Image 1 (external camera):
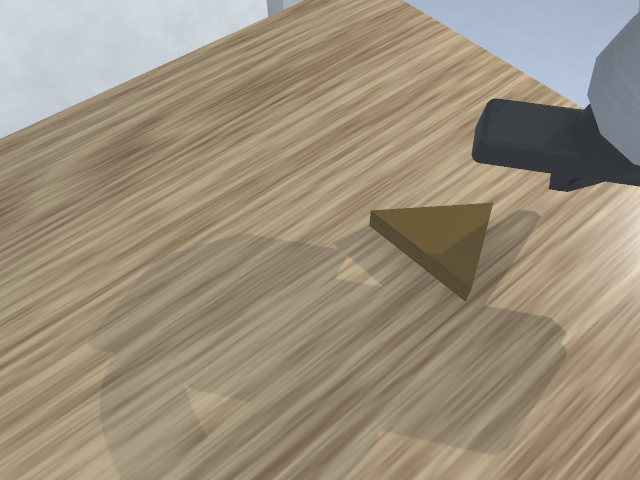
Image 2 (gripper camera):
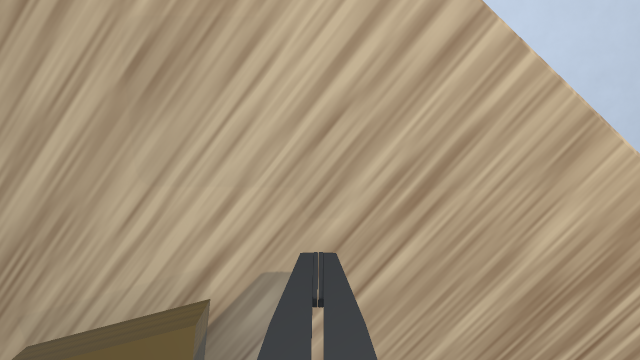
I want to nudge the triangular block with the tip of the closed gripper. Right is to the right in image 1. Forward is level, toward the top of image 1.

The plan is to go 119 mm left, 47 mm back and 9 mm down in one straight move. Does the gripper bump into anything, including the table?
Yes.
